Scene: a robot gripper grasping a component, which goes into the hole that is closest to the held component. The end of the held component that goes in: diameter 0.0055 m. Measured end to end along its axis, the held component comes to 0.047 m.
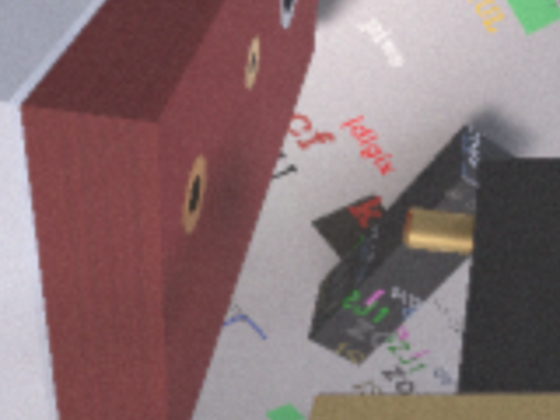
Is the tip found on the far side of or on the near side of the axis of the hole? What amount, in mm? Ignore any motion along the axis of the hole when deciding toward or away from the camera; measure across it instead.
Can't tell exactly from this view: probably between 1.0 mm to the near side and 9.0 mm to the far side. I'd look again from closer, or from another side.
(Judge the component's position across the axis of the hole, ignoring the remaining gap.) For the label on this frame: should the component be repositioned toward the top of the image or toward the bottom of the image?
Top
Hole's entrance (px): [194, 194]
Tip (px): [404, 226]
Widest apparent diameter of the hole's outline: 41 px
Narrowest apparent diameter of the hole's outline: 9 px
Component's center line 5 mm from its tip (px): [439, 230]
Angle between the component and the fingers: 91°
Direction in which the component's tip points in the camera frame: [-0.99, -0.13, -0.05]
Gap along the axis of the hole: 29.7 mm
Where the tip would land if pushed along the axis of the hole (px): [195, 200]
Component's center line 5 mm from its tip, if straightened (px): [439, 230]
